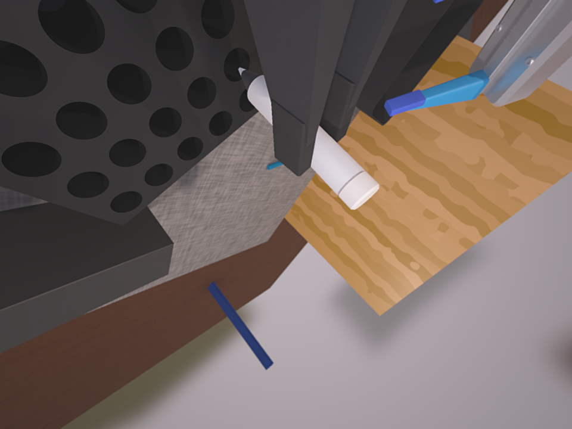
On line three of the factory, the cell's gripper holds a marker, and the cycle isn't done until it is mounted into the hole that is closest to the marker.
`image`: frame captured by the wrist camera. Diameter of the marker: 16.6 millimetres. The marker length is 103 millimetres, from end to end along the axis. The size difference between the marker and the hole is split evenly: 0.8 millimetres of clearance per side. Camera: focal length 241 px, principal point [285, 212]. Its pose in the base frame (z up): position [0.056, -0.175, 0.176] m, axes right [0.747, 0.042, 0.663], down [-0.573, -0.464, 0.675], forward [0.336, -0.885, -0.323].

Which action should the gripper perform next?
Tilt the marker's rear end 5 degrees toward the top of the picture, pivoting on its leading end. Move the marker 0.6 mm toward the top of the picture and 1.1 mm nearer to the camera. Then push it straight in.
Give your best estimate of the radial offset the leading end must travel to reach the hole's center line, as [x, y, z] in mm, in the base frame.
[-0.2, 1.2, 0.0]
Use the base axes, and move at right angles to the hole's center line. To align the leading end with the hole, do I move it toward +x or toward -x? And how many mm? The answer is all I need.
0.2 mm -x
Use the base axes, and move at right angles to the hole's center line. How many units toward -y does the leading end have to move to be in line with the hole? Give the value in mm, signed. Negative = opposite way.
-1.2
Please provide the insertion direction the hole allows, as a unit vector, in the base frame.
[0.00, 0.00, -1.00]
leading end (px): [239, 69]
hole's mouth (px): [237, 65]
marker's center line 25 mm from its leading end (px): [265, 95]
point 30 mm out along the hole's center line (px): [270, 92]
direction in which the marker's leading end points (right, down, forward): [-0.61, -0.74, 0.28]
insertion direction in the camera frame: [-0.66, -0.68, 0.32]
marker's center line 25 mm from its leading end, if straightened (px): [267, 91]
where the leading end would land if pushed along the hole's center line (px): [237, 67]
